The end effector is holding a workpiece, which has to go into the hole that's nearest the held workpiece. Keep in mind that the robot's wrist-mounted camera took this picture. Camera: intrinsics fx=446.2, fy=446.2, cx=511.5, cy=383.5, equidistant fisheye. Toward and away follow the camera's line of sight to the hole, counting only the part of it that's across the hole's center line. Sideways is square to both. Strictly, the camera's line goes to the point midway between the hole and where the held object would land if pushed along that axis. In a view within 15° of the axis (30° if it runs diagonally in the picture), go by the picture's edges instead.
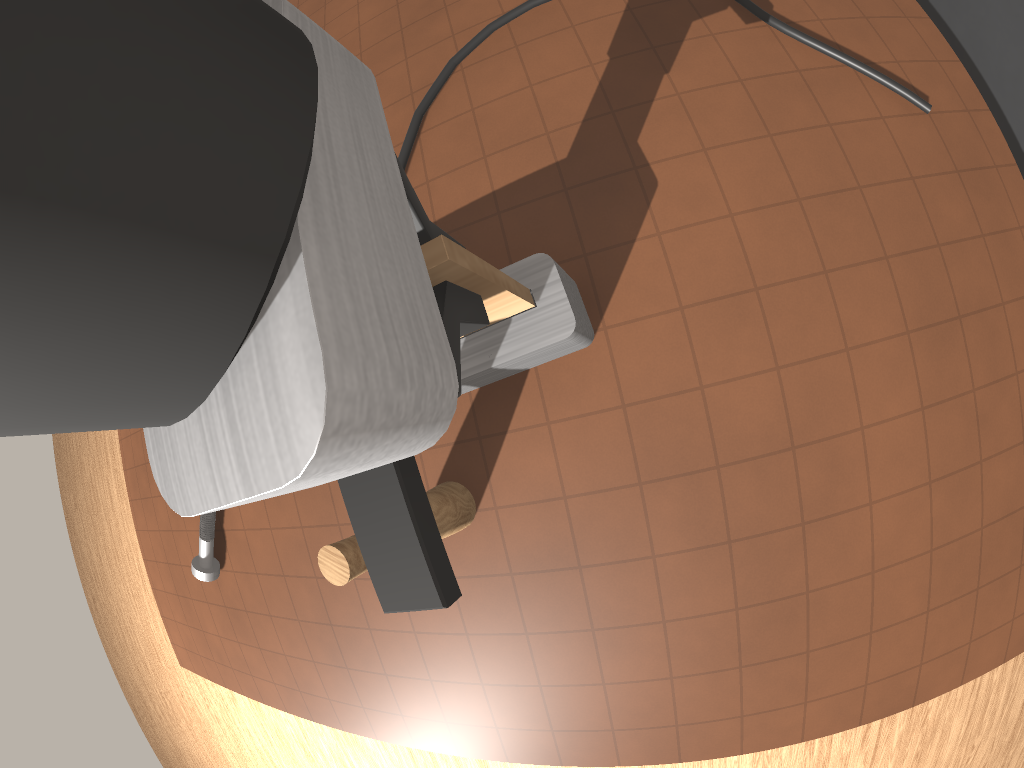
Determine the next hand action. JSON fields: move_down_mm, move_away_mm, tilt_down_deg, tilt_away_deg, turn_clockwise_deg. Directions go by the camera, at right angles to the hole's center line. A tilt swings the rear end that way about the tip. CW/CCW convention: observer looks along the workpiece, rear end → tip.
{"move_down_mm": -0.1, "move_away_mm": 0.0, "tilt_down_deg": 0, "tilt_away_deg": 0, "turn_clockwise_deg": 0}
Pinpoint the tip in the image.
(492, 314)
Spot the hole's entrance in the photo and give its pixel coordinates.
(493, 314)
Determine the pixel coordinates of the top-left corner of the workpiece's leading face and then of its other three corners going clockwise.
(452, 322), (529, 289), (535, 306), (457, 339)
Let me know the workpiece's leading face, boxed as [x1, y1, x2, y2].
[452, 289, 535, 339]
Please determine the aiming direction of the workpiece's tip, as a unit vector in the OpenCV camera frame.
[0.34, 0.00, 0.94]
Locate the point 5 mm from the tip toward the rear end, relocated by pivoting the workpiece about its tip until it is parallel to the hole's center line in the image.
(486, 312)
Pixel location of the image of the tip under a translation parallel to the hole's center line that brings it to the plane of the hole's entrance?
(493, 315)
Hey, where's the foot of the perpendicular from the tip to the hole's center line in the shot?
(492, 314)
